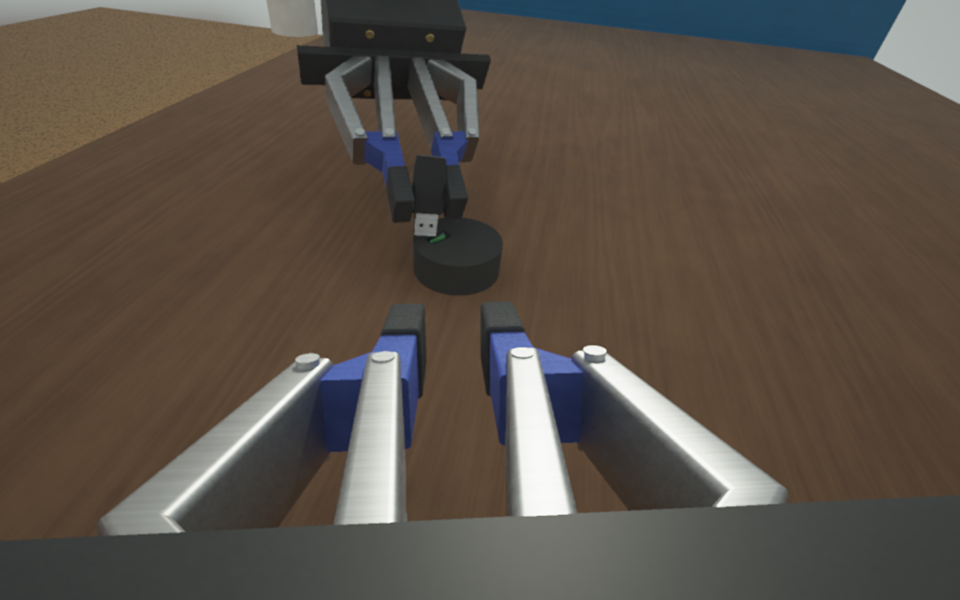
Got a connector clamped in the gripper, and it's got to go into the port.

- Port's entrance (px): [438, 237]
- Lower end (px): [424, 235]
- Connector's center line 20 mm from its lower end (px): [427, 197]
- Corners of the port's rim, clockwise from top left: [426, 239], [444, 231], [450, 235], [433, 243]
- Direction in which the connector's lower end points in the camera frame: [-0.13, 0.93, 0.33]
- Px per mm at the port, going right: 1.8
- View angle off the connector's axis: 77 deg
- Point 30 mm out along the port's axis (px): [439, 187]
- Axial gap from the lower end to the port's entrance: 3 mm
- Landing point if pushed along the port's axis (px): [424, 240]
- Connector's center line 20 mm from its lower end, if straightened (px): [424, 201]

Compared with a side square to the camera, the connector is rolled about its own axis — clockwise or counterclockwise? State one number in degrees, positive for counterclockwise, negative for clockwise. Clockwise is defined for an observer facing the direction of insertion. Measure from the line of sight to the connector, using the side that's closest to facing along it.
15

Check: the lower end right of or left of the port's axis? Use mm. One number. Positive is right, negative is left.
-8

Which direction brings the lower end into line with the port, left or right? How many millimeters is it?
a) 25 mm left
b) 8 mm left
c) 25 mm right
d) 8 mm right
d

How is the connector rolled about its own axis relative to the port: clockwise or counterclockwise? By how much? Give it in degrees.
28 deg clockwise

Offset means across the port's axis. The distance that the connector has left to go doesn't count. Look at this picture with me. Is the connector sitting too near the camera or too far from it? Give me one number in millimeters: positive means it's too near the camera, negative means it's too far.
+3 mm

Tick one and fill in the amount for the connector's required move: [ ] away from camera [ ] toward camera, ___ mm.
Away from camera, 3 mm

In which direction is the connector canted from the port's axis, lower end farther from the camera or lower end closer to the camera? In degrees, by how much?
20 deg closer

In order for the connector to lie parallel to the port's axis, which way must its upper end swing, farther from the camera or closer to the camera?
Closer

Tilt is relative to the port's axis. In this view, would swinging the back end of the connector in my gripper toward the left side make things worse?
No

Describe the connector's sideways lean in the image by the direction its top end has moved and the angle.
Right, 5°
